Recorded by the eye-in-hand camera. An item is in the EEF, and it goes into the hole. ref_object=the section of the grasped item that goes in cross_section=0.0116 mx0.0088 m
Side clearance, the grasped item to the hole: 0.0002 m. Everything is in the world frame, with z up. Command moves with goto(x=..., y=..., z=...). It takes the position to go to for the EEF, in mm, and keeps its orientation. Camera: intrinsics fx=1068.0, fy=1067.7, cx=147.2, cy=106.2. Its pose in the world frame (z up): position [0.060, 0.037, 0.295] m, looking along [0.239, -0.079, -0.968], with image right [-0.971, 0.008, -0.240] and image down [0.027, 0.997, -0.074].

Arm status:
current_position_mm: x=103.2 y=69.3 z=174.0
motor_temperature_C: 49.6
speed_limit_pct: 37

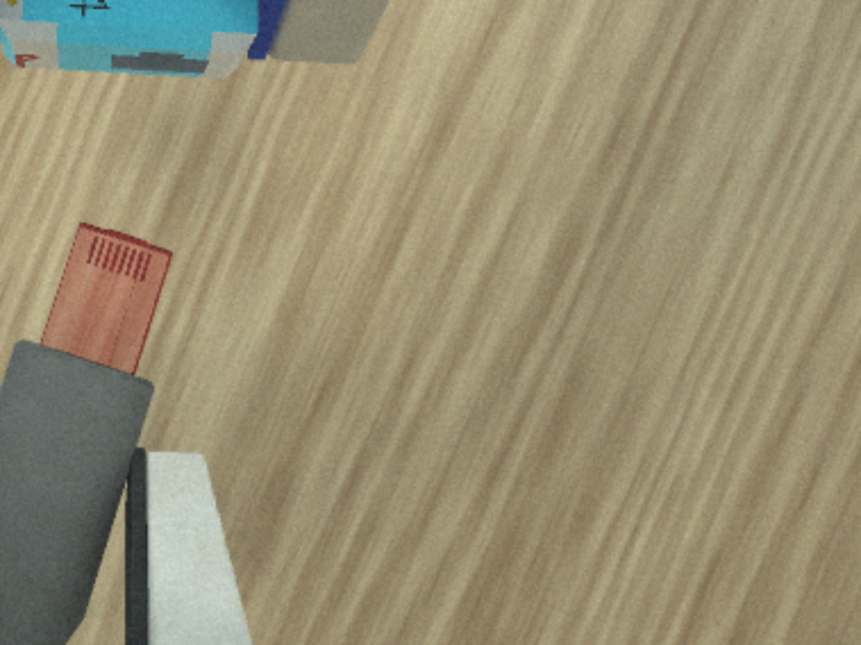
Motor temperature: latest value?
49.6 C
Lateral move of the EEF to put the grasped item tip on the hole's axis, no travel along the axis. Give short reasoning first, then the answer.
Now at x=103.2 y=69.3 z=174.0
Move by x=-3.2 y=0.1 z=0.0
x: 103.2 - 3.2 = 100.0
y: 69.3 + 0.1 = 69.4
z: 174.0 + 0.0 = 174.0
Answer: goto(x=100.0, y=69.4, z=174.0)
